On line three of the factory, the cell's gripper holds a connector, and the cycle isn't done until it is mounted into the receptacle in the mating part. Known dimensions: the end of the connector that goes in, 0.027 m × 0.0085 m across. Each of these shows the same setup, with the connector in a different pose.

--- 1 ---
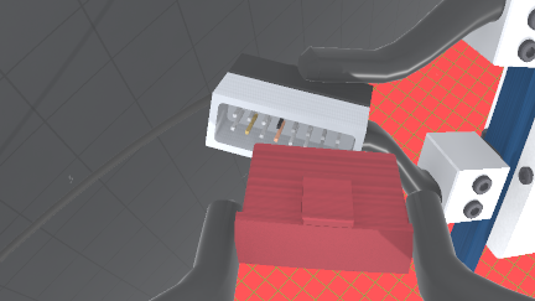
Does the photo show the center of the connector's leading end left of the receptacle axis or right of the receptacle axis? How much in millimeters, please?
Right, 9.1 mm
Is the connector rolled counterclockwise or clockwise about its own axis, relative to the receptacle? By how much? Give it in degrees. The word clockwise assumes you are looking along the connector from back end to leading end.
Counterclockwise, 6 degrees
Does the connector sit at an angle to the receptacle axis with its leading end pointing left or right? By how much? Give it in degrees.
Left, 8 degrees
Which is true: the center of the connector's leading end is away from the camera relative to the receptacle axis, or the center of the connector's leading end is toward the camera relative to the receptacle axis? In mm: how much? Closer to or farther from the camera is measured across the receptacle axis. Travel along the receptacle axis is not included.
Away, 1.0 mm
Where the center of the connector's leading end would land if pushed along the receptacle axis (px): (325, 158)
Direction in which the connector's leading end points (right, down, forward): [-0.03, -0.39, 0.92]

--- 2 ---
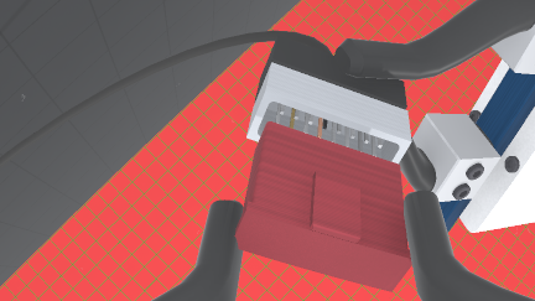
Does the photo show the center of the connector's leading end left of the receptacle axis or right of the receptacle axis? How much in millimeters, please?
0.0 mm
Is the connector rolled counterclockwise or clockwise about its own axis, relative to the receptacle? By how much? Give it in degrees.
0 degrees
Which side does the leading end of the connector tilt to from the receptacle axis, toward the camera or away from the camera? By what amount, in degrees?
0 degrees
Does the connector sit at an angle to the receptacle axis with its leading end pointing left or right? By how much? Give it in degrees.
0 degrees
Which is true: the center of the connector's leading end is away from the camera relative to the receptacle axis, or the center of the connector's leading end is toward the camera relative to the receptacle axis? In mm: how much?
0.0 mm
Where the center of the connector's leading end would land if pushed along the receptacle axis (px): (328, 140)
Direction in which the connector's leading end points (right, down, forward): [0.02, -0.50, 0.86]
